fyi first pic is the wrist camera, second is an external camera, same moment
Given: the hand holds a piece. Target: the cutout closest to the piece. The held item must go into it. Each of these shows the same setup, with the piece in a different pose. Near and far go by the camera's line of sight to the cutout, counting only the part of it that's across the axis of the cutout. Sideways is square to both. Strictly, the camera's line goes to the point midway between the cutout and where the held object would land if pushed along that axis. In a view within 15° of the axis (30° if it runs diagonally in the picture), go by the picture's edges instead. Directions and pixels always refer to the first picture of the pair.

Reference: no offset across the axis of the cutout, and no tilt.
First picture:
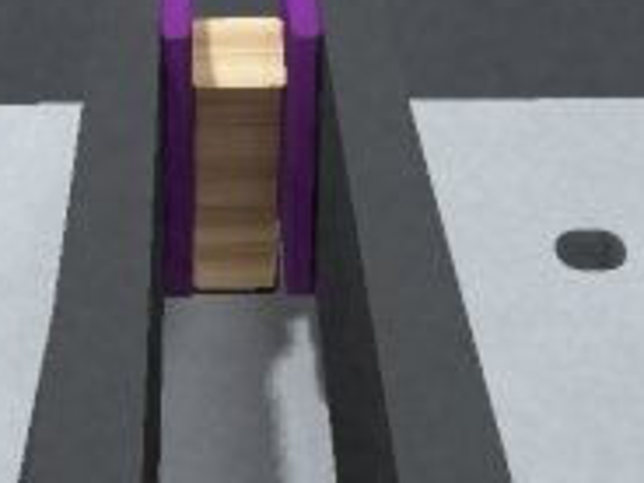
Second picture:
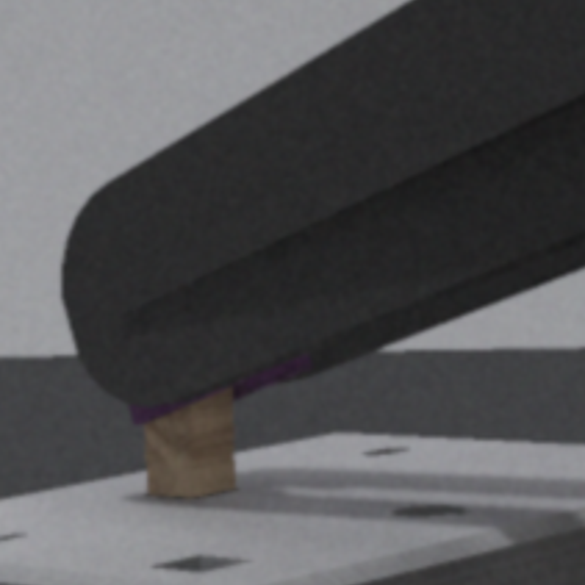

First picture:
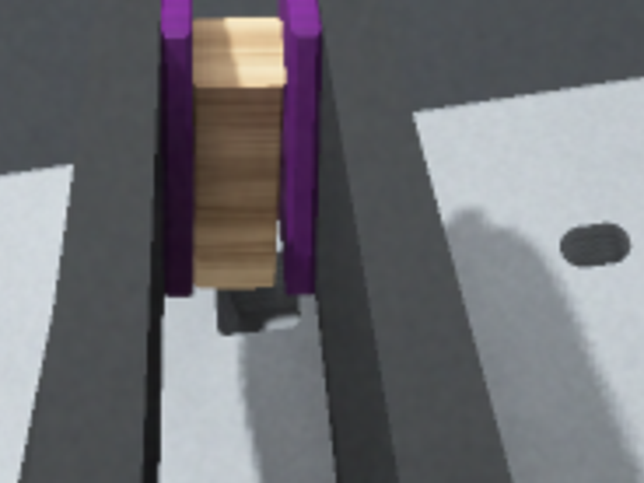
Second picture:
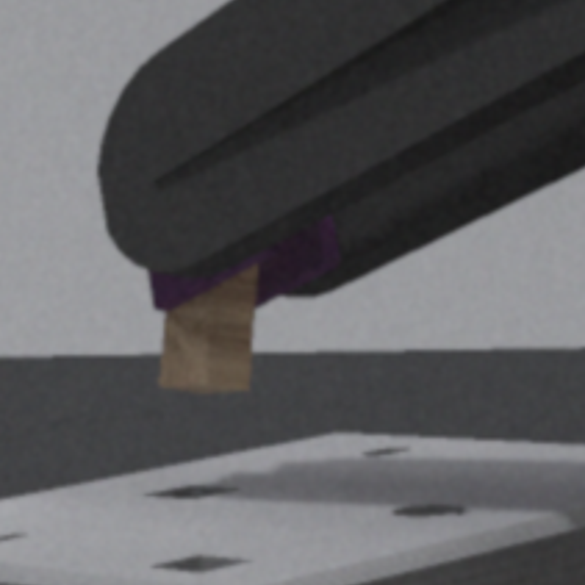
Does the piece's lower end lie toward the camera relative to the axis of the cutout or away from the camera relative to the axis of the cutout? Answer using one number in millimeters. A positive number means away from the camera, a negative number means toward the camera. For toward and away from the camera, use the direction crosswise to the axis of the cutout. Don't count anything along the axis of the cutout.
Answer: -2.2
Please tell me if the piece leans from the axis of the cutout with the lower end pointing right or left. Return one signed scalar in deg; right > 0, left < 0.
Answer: -13.7

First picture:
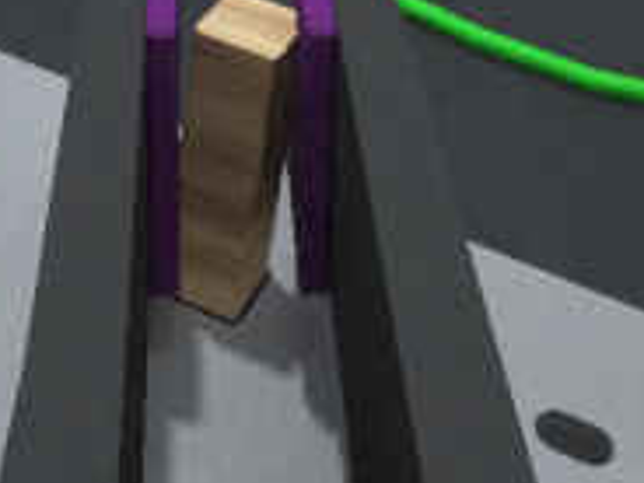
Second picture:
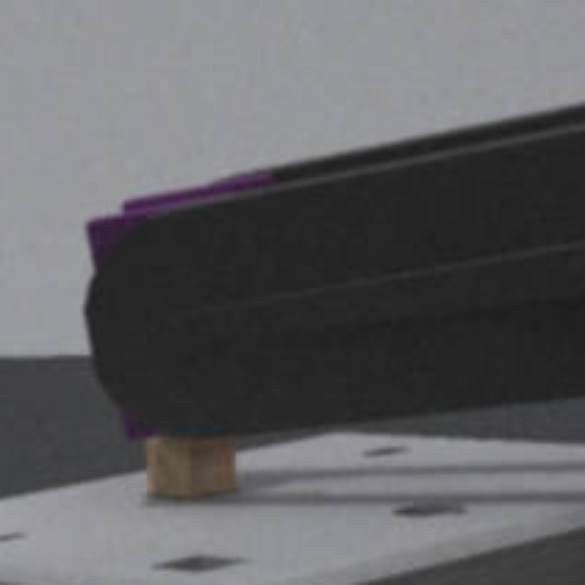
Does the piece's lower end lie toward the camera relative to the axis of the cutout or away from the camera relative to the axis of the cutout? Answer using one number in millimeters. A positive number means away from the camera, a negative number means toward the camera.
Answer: -0.1
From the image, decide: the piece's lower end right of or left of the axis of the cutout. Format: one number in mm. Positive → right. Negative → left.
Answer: 0.0
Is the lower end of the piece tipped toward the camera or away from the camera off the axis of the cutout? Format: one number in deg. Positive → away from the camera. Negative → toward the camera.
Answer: 0.0
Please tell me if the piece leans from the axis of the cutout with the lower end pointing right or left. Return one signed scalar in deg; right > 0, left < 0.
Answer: +0.1

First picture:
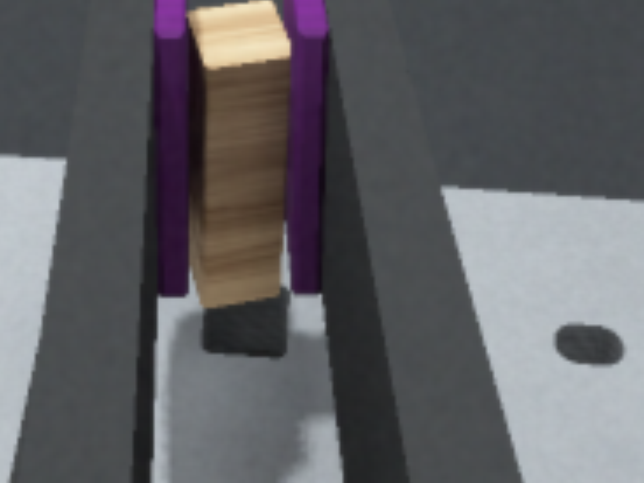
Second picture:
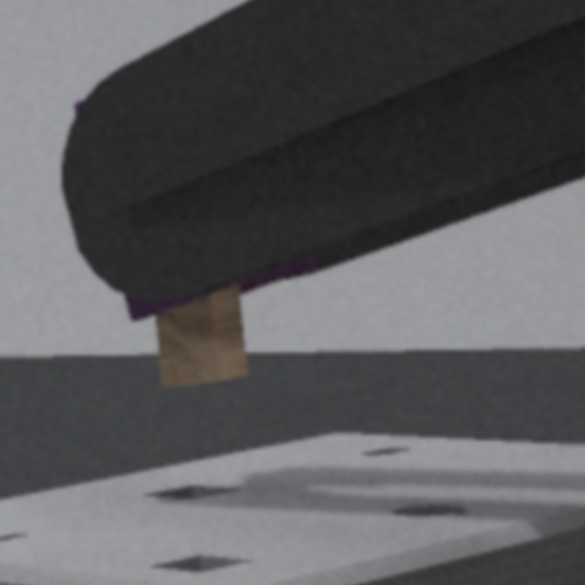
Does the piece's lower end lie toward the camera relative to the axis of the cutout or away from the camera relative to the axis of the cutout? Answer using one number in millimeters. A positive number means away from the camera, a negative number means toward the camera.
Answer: -3.8
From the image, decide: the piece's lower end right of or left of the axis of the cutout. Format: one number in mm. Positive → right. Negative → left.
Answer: -1.4
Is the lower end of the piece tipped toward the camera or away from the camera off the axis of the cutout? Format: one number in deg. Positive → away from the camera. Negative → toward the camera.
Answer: -5.2
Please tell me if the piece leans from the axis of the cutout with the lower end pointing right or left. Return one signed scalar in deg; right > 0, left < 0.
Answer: -0.3

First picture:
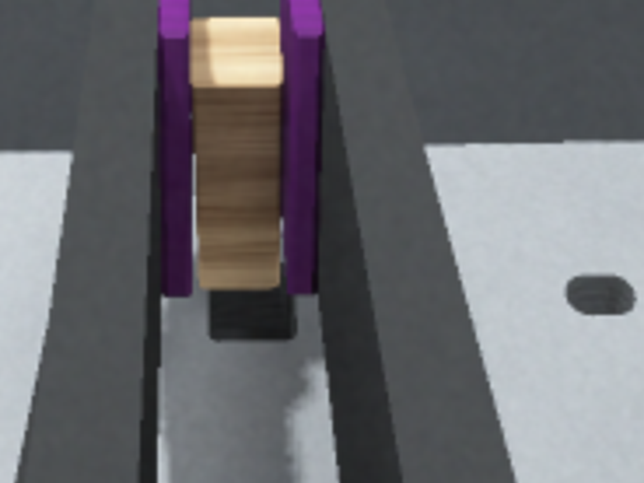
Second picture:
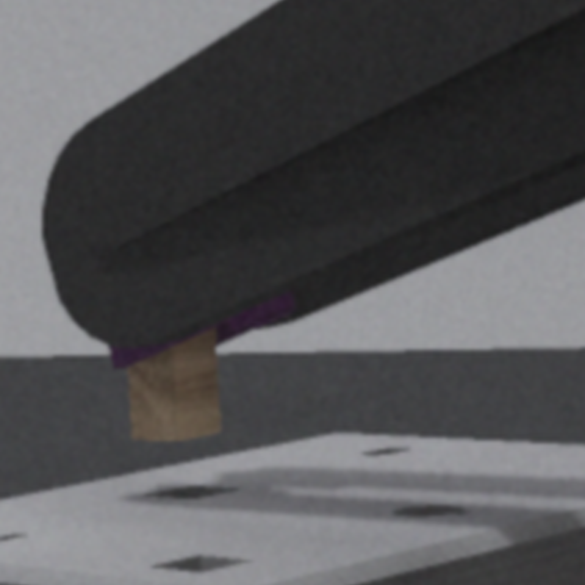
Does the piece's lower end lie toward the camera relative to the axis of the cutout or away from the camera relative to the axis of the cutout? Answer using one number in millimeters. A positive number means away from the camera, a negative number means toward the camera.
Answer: +0.7
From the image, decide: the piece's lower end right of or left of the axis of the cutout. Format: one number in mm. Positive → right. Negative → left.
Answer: -1.2
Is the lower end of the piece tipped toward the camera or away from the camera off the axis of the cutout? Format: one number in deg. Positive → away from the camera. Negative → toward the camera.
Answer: -0.1
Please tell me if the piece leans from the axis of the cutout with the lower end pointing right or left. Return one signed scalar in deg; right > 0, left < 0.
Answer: +0.6

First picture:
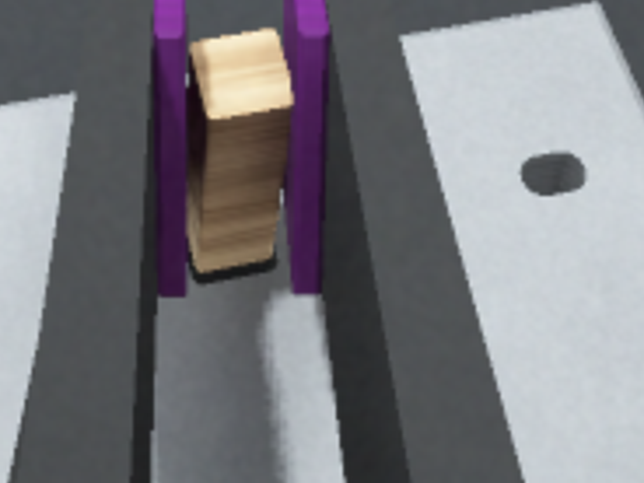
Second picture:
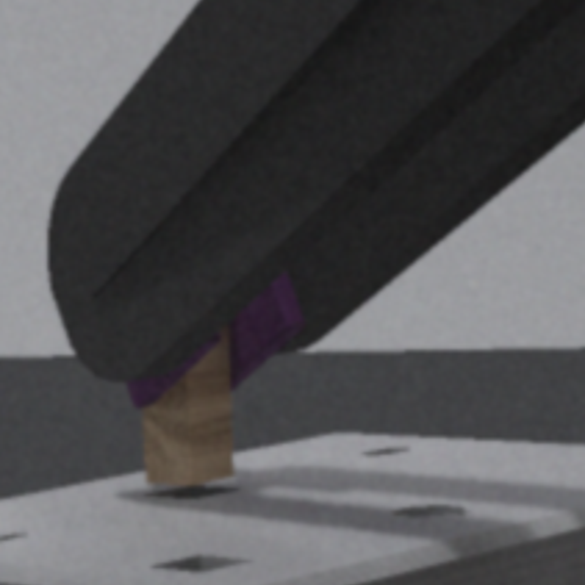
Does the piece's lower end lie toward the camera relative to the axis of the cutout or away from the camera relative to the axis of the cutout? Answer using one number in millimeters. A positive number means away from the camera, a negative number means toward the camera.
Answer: +0.1
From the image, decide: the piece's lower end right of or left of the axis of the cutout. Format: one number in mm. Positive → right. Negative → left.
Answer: -0.1
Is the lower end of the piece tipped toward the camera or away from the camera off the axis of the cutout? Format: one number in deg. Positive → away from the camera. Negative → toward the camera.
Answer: -0.3
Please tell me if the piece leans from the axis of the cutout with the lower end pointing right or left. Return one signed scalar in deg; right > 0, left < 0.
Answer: 0.0
